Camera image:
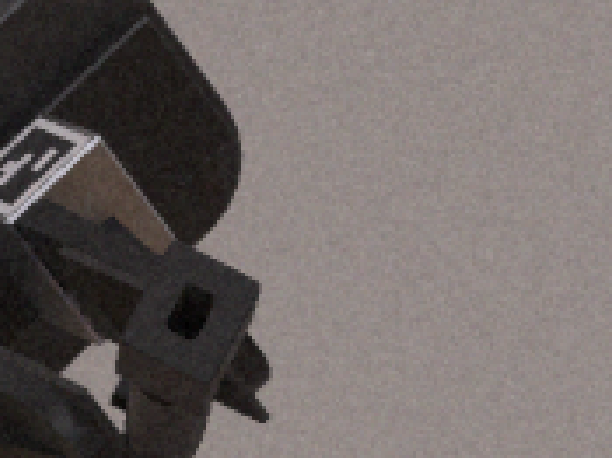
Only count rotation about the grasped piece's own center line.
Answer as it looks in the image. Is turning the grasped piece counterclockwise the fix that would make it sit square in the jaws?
no
